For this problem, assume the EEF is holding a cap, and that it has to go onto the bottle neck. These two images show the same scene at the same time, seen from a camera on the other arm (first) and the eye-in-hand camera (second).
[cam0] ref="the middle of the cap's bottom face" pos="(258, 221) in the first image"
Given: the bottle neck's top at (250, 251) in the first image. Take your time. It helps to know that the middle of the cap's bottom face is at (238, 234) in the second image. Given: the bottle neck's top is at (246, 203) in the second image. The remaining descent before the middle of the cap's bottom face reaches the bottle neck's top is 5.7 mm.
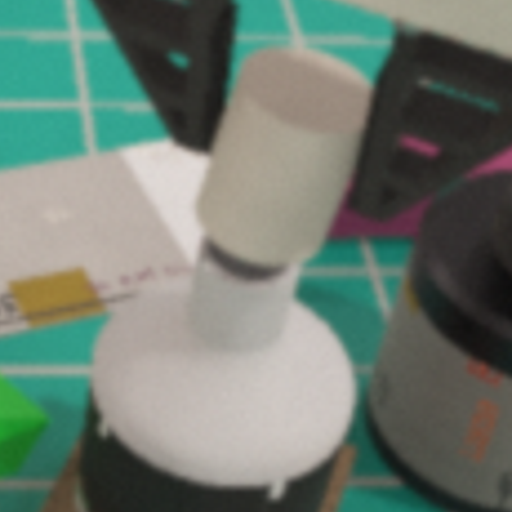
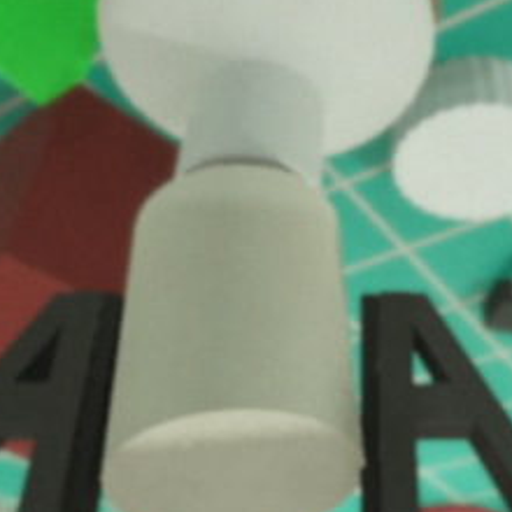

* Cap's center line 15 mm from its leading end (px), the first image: (285, 151)
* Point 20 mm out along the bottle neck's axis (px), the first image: (271, 158)
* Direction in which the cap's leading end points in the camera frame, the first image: [-0.18, 0.72, 0.67]
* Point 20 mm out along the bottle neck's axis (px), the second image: (225, 360)
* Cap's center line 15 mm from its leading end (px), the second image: (237, 353)
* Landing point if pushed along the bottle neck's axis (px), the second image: (244, 195)
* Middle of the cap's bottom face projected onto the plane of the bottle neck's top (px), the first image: (252, 246)
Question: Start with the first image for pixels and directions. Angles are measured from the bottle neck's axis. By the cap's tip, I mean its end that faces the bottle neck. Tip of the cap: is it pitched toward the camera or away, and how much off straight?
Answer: Toward, 2°
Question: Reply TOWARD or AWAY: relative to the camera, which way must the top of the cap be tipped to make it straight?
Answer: TOWARD
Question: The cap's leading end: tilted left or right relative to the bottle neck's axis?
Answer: Left
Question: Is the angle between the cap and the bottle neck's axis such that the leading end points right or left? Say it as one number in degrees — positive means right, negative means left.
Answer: -6
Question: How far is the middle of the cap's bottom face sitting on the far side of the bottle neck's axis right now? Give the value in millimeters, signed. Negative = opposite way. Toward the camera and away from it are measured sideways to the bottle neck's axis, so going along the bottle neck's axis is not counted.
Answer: +1.4
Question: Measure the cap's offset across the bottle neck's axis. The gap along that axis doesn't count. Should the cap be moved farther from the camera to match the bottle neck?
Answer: No
